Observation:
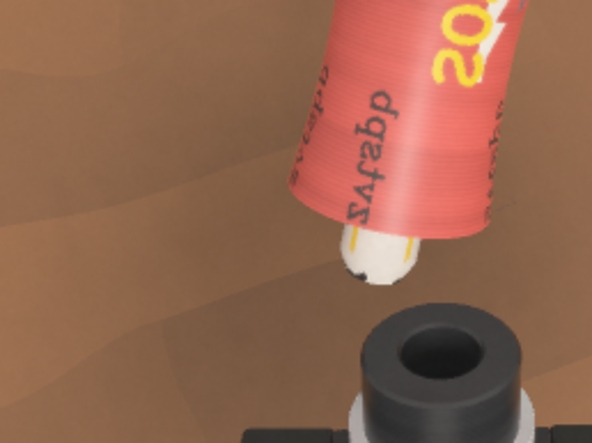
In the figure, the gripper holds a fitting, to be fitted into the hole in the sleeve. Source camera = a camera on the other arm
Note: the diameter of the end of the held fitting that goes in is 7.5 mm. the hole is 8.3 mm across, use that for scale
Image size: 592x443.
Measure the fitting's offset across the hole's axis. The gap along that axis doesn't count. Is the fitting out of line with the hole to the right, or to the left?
left

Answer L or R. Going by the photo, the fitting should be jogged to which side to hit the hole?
R

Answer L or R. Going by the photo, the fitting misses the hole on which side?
L

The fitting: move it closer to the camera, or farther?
Farther

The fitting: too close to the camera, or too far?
Too close

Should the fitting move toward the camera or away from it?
away

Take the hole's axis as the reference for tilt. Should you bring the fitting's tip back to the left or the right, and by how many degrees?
The right, 13°

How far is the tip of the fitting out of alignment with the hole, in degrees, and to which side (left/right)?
13 degrees, left

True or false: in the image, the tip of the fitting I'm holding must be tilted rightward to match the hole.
True

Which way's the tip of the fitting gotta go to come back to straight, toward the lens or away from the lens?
Away
